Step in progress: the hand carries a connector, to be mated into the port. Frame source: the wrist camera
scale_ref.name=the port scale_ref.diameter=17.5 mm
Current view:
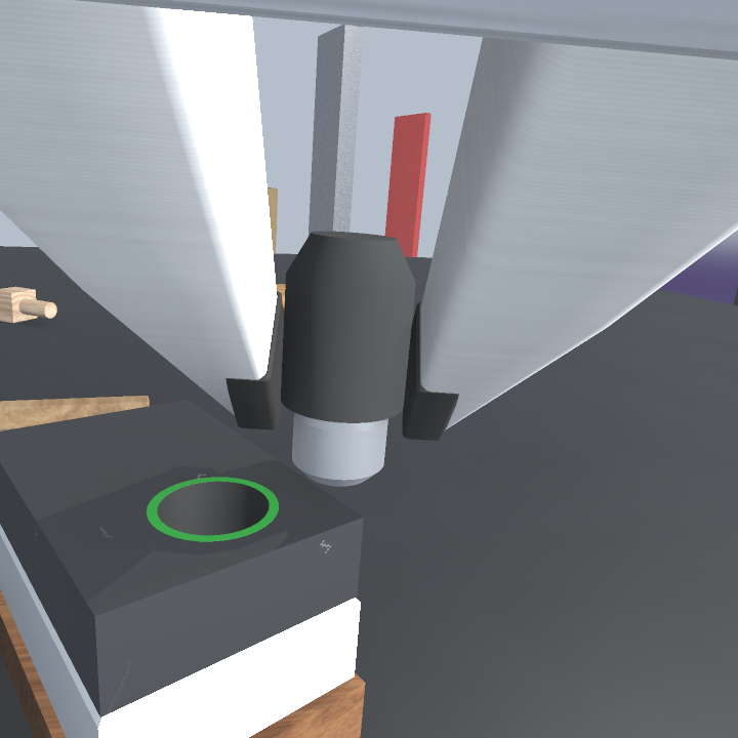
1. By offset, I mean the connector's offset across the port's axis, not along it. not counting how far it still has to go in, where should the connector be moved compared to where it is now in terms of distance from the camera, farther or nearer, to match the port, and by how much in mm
nearer, 13 mm

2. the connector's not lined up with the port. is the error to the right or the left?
to the right

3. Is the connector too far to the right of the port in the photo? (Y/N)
Y

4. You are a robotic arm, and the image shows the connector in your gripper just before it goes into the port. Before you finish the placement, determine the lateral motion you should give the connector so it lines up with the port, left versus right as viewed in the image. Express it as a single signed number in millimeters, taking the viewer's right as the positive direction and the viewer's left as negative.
-21 mm
